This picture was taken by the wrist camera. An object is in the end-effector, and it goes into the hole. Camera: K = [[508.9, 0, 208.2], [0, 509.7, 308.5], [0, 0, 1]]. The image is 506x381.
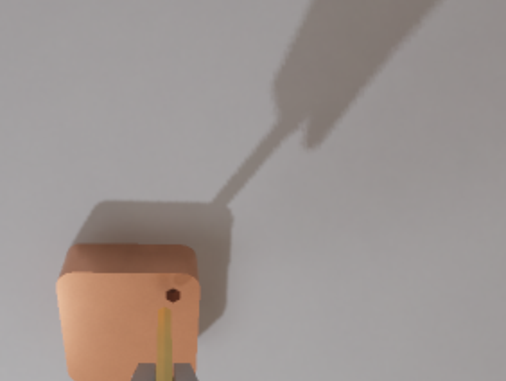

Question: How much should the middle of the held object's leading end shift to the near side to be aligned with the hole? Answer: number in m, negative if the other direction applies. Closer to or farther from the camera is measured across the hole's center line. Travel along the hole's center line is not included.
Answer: 0.0010

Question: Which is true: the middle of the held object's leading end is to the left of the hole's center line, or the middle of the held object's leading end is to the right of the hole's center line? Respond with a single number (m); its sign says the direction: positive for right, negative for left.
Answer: -0.0030

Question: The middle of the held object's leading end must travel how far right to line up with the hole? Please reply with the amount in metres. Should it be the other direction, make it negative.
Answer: 0.0030

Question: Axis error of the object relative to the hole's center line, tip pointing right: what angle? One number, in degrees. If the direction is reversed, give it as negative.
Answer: 0

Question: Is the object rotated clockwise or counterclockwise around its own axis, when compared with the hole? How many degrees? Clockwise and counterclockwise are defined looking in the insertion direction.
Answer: Can't tell exactly from this view: somewhere between 25° clockwise and 9° counterclockwise. A closer look or another angle would help.

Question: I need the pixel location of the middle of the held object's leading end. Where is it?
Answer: [164, 312]

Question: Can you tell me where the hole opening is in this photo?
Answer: [173, 295]

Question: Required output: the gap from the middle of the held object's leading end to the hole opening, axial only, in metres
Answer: 0.0092 m

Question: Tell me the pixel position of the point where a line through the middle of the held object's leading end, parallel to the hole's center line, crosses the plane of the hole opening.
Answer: [164, 297]

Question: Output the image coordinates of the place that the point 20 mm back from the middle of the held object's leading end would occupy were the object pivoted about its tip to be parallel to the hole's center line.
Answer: [164, 349]
